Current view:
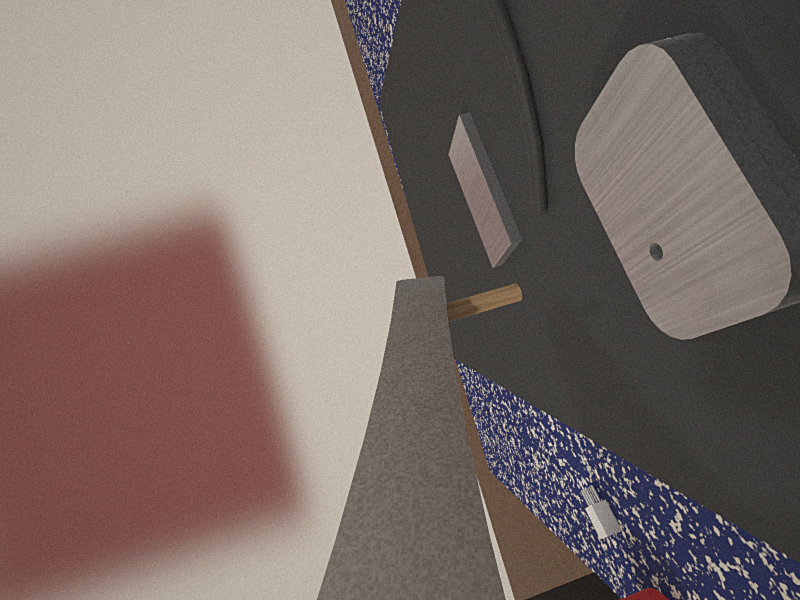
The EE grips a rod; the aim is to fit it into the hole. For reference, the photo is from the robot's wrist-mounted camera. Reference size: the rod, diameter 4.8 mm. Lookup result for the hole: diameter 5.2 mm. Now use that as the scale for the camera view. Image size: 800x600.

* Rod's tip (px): [517, 292]
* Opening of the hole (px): [656, 252]
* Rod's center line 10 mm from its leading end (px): [482, 302]
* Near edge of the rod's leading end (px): [521, 291]
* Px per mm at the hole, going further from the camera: 2.5
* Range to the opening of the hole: 14.6 cm
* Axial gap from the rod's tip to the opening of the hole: 41.2 mm
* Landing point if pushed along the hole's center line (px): [653, 250]

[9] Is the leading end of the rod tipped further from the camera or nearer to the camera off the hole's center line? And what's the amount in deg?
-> 1 degree further

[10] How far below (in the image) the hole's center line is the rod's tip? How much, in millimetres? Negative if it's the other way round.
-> -0.6

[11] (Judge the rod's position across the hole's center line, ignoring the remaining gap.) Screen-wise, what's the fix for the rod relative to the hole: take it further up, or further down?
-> Take it further down on the screen.
